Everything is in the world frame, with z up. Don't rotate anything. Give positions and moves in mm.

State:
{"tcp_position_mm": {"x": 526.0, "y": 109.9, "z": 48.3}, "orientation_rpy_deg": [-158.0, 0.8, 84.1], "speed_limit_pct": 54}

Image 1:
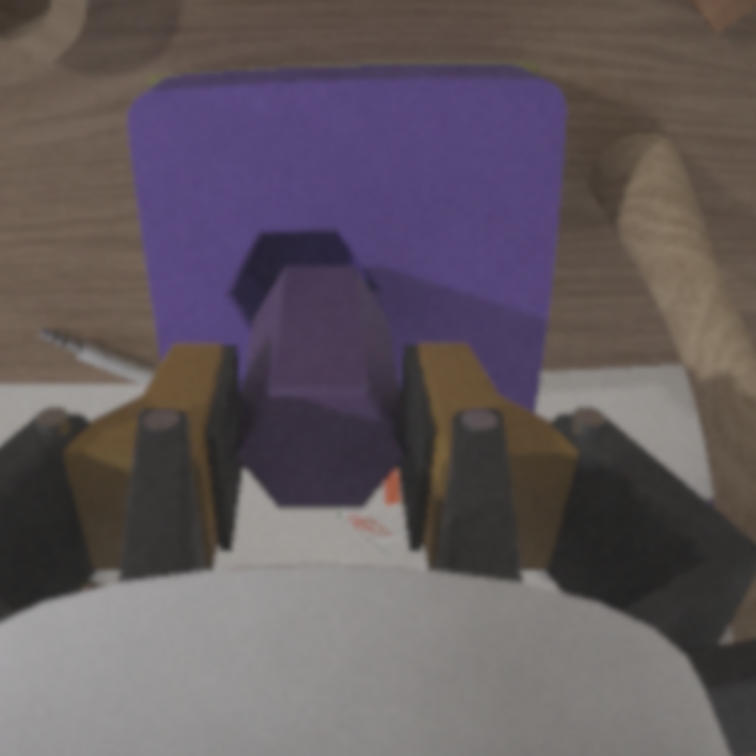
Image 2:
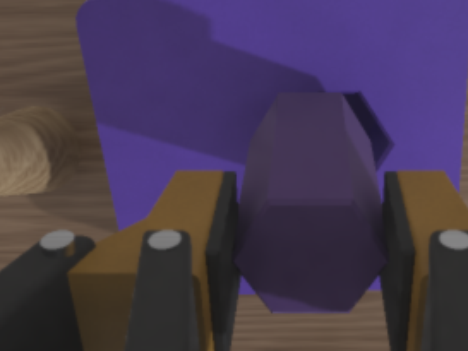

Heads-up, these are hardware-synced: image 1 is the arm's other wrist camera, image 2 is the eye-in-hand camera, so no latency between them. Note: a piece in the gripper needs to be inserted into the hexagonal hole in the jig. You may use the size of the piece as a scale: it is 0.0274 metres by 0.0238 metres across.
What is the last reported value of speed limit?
54%
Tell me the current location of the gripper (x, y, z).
{"x": 526.0, "y": 109.9, "z": 48.3}
